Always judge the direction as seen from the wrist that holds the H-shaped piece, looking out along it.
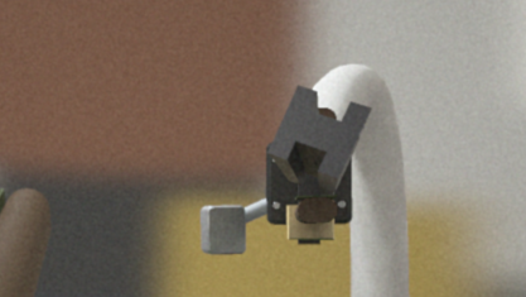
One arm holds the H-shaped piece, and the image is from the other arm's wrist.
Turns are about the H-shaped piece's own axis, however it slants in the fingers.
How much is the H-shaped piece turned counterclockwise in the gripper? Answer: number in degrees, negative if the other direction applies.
24.3
